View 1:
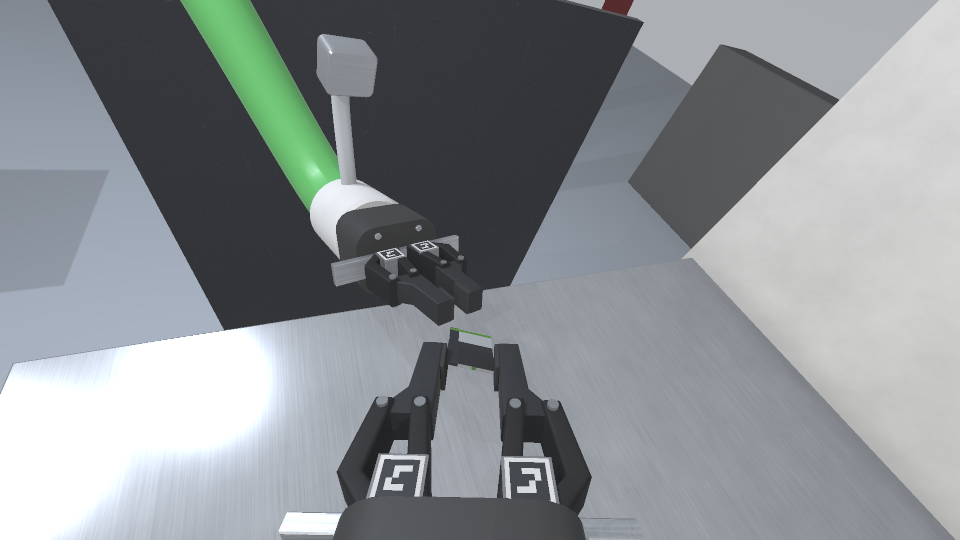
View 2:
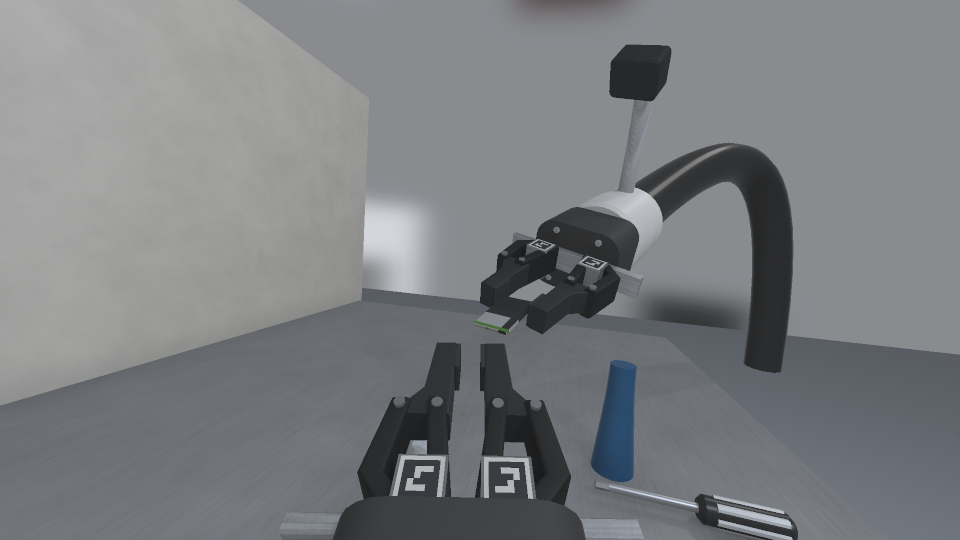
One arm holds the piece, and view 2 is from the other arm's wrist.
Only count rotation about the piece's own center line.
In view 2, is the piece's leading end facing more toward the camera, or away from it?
toward

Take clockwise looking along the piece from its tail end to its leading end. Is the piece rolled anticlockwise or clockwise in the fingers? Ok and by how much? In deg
14° clockwise

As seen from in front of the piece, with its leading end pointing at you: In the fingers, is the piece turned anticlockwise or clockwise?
anticlockwise

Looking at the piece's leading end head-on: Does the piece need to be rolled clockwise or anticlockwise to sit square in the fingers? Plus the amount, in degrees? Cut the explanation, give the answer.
14° clockwise
